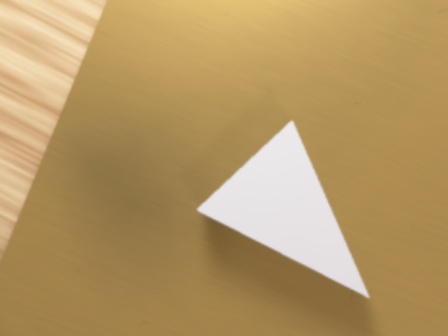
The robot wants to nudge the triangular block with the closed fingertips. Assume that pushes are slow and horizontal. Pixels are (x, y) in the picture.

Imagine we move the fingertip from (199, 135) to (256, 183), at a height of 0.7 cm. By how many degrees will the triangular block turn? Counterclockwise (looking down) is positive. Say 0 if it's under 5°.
0
